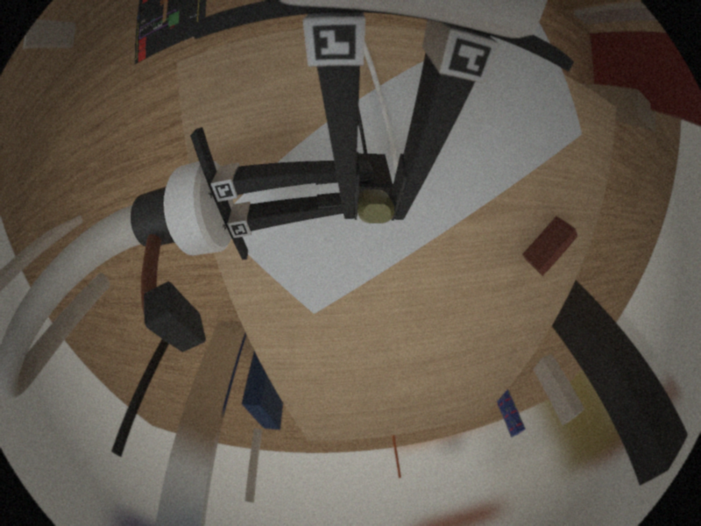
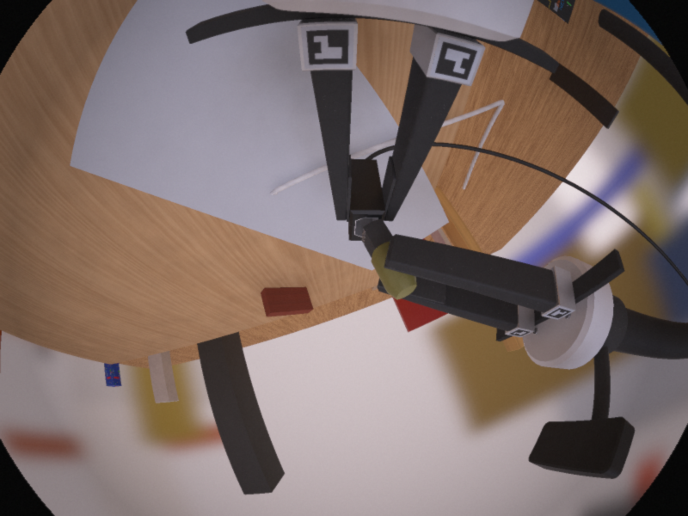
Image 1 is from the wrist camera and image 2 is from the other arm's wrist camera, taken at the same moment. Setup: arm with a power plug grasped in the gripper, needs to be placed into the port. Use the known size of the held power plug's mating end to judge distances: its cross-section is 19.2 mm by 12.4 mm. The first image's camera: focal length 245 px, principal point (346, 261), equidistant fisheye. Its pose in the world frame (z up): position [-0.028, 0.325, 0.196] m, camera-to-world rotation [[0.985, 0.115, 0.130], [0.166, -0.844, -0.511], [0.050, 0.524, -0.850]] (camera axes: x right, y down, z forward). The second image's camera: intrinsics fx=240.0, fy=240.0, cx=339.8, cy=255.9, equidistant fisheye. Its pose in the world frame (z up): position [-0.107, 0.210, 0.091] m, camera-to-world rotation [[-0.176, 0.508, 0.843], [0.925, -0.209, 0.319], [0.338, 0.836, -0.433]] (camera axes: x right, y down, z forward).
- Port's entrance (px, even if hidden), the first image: (370, 196)
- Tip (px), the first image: (371, 194)
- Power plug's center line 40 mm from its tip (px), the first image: (376, 211)
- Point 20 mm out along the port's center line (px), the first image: (372, 213)
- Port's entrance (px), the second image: (365, 227)
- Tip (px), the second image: (370, 230)
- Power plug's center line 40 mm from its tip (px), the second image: (401, 284)
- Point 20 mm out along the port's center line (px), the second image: (367, 254)
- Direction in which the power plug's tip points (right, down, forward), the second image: [-0.37, -0.79, 0.48]
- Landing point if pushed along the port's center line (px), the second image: (370, 227)
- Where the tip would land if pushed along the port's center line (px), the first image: (370, 193)
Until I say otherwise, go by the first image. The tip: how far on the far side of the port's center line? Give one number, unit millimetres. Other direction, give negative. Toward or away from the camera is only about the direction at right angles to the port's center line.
-3.2
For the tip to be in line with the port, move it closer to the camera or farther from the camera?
Farther
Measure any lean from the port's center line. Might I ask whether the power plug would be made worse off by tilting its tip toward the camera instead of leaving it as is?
No
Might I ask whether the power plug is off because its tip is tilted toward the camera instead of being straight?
No
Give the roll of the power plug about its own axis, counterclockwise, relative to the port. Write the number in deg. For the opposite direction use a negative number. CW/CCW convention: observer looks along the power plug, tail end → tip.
0
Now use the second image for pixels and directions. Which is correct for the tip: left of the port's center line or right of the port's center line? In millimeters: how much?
Right, 3.2 mm
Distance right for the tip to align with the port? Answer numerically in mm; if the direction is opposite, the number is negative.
-3.2
